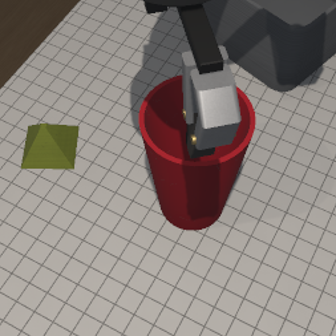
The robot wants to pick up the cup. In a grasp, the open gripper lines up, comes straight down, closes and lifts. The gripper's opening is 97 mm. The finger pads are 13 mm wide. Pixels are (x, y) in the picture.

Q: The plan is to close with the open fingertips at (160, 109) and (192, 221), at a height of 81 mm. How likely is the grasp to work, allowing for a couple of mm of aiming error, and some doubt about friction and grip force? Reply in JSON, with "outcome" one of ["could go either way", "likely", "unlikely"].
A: {"outcome": "could go either way"}
